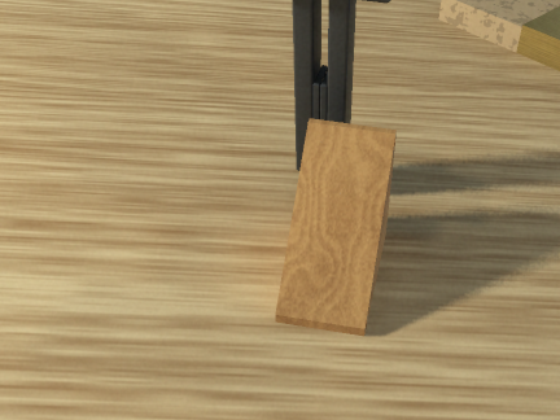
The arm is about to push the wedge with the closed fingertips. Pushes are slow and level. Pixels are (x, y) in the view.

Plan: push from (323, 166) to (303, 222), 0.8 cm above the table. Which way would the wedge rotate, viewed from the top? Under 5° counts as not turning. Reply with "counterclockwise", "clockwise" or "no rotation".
counterclockwise
